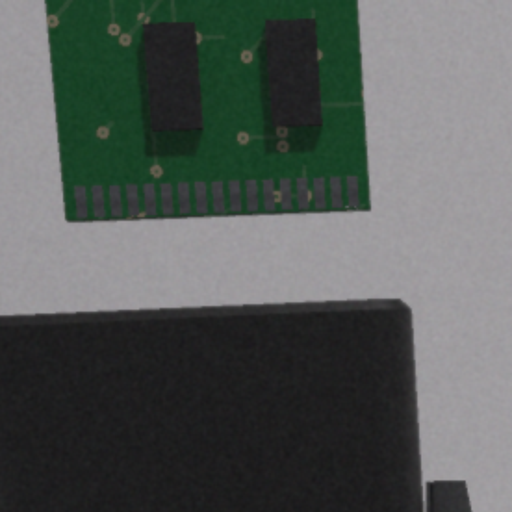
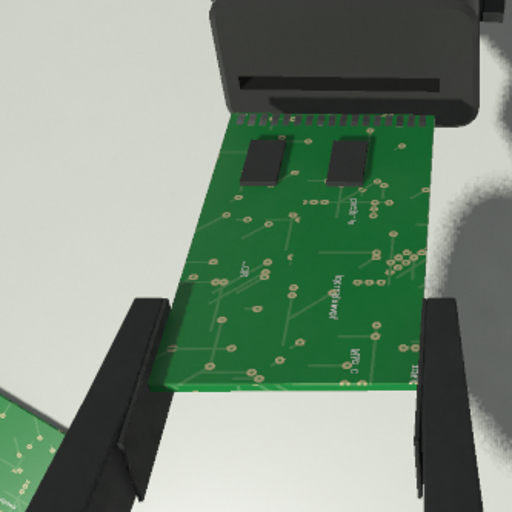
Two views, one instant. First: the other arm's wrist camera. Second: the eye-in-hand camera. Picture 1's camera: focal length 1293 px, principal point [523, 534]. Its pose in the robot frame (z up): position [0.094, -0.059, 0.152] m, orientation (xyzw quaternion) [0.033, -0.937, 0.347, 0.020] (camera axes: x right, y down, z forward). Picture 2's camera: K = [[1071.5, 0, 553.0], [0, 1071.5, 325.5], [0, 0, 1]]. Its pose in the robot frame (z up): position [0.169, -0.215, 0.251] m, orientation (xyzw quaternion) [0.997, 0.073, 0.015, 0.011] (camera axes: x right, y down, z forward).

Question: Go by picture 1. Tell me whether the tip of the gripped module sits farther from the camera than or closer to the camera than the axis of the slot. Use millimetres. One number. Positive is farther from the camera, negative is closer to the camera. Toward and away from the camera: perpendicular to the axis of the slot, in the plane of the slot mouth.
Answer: 0
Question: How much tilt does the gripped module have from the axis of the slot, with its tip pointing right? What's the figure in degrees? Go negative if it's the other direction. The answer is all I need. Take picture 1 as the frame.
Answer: 0.0
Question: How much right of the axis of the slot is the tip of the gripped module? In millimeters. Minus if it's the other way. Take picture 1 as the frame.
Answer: 0
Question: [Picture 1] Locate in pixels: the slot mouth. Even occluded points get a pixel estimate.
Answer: [227, 312]
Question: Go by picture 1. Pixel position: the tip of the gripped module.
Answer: [220, 216]
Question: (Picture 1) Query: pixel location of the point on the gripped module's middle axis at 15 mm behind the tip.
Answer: [210, 87]
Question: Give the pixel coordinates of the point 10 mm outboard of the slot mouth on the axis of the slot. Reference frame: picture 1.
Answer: [221, 228]
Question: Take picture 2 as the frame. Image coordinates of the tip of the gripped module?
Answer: [333, 117]
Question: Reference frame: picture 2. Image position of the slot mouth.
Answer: [340, 84]
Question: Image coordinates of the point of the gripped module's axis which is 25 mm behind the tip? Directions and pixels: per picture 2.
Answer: [318, 201]
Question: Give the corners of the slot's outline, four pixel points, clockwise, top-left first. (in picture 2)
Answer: [237, 75], [439, 78], [440, 92], [240, 89]
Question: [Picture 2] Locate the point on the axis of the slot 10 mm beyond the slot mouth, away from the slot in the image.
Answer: [334, 113]
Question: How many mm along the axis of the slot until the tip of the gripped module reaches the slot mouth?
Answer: 11 mm
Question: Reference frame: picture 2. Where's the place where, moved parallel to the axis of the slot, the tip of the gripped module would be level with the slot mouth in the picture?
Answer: [340, 84]
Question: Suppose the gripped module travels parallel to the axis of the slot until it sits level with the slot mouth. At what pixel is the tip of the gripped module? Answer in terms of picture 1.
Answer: [227, 312]
